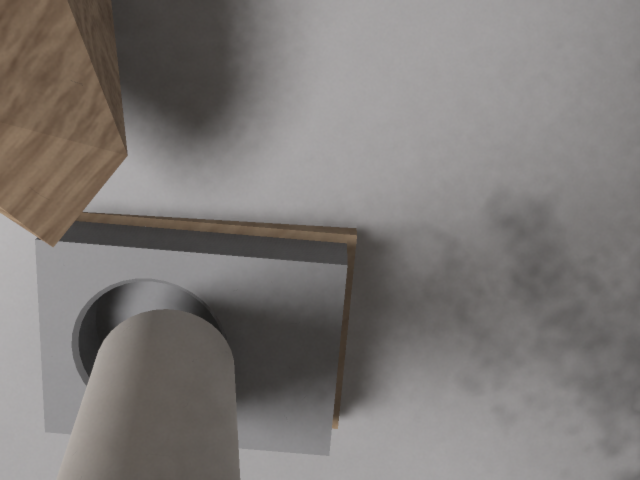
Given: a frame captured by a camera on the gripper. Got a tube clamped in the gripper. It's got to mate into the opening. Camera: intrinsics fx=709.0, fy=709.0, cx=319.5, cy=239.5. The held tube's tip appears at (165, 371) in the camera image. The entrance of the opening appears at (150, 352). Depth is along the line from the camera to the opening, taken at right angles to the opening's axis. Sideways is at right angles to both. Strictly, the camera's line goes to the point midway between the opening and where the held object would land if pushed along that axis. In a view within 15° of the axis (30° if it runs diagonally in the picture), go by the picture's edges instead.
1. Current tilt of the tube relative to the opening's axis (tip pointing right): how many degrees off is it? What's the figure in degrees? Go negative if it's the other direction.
-9
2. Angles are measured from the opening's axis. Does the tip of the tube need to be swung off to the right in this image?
Yes.
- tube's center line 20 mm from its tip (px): (160, 413)
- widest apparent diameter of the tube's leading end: 139 px
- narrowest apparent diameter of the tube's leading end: 121 px
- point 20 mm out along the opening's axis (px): (130, 389)
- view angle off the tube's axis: 29°
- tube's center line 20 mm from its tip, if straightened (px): (146, 412)
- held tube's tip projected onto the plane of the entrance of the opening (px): (172, 357)
